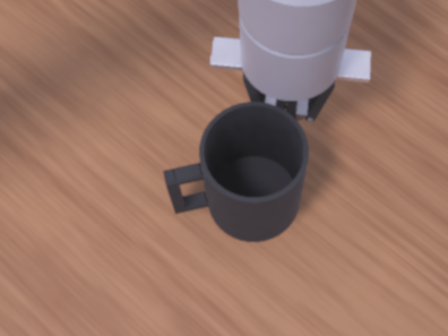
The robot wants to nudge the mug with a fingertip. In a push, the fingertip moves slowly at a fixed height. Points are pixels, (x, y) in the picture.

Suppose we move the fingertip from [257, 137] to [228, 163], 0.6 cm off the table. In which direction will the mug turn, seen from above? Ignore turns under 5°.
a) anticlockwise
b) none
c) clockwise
a
